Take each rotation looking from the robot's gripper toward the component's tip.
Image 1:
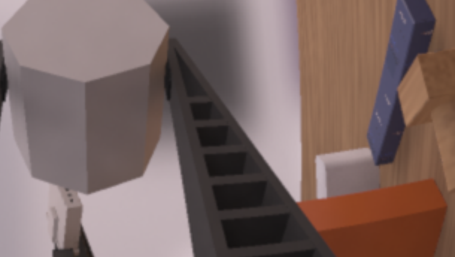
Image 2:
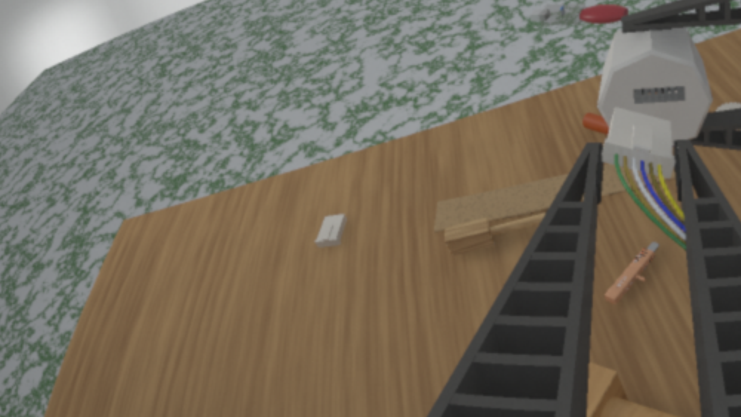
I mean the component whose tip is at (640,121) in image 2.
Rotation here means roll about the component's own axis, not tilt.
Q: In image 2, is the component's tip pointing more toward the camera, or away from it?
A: away
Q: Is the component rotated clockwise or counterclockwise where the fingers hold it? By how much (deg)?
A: clockwise, 17 degrees
